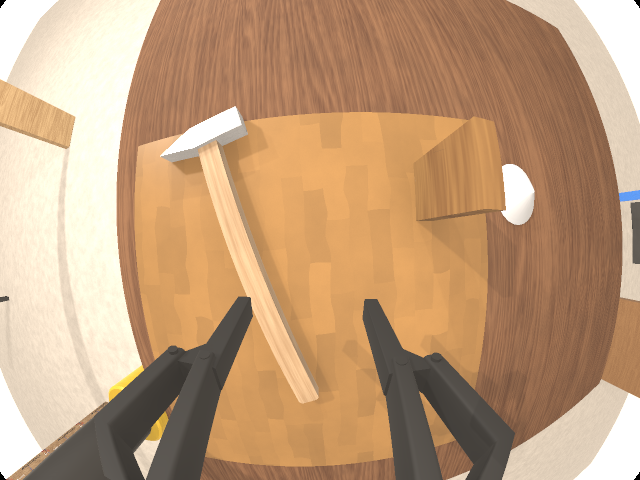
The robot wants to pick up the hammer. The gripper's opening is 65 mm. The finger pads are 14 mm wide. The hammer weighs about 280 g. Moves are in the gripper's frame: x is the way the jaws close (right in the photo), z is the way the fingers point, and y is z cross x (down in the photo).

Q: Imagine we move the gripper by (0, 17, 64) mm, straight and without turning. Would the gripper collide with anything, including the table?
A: Yes
